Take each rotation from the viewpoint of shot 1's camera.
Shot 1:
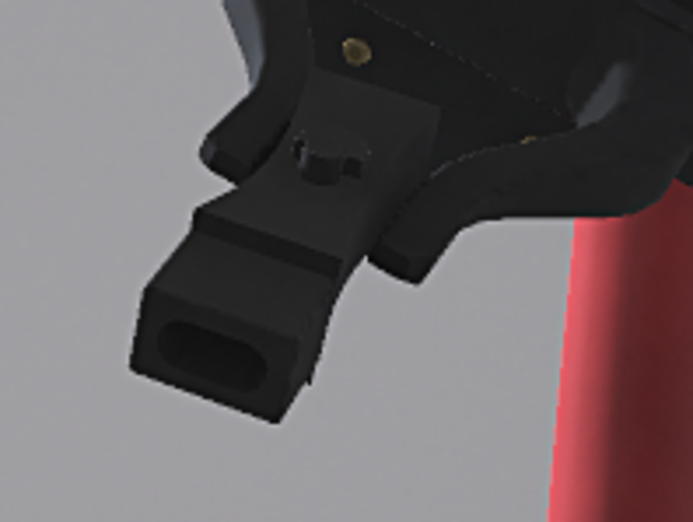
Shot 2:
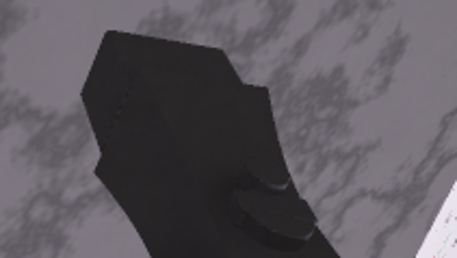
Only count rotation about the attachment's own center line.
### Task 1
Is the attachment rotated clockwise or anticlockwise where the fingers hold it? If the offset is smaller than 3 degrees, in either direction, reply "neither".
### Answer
anticlockwise

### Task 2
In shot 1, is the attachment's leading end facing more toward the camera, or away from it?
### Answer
toward

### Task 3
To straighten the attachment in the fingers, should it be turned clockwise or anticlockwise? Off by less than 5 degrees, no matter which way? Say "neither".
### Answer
clockwise
